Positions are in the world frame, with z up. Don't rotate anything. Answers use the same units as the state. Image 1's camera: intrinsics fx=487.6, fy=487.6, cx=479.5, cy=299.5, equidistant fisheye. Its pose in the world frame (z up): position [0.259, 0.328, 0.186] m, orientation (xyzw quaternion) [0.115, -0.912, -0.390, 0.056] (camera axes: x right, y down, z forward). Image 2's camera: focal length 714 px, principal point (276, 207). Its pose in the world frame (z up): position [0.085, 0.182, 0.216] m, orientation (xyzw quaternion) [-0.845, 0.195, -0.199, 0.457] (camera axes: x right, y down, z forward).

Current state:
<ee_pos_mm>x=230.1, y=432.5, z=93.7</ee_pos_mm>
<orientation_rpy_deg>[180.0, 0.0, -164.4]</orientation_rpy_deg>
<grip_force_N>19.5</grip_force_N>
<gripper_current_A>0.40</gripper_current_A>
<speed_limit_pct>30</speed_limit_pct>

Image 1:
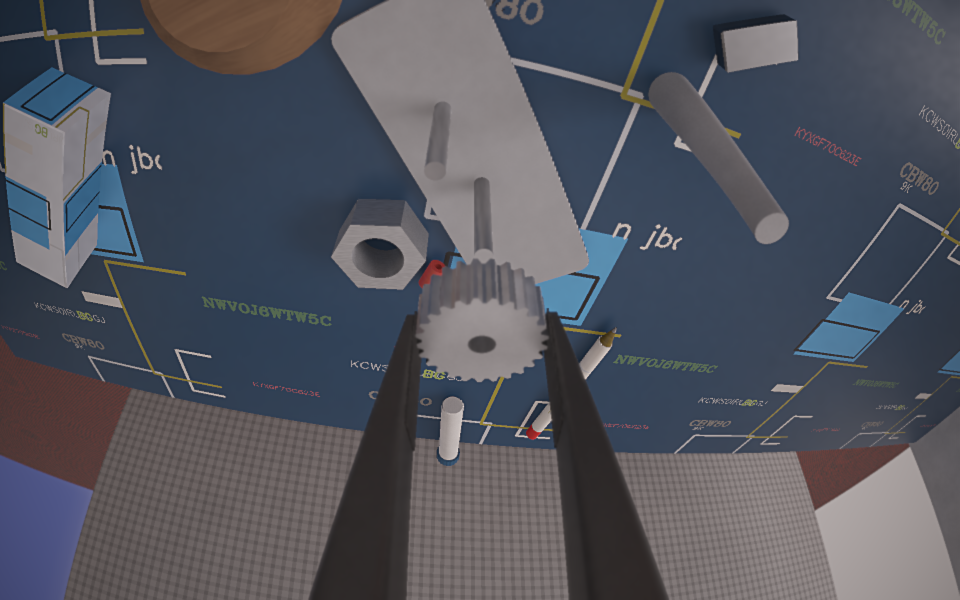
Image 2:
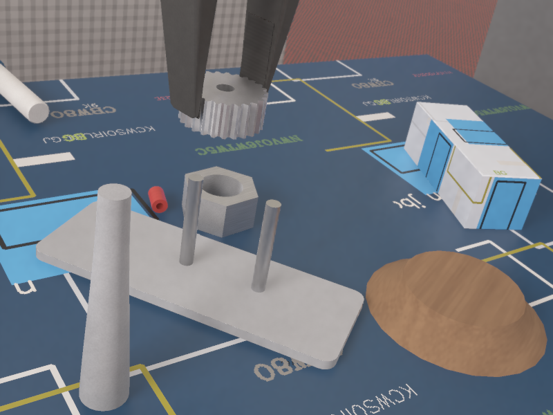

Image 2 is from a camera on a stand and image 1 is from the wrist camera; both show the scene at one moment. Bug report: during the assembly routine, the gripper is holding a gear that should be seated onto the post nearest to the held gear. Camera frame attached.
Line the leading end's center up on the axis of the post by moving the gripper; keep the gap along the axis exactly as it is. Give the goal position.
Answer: x=226.2, y=441.7, z=93.7
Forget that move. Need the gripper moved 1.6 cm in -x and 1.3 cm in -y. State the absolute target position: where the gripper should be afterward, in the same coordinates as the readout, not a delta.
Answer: x=214.1, y=419.5, z=93.7
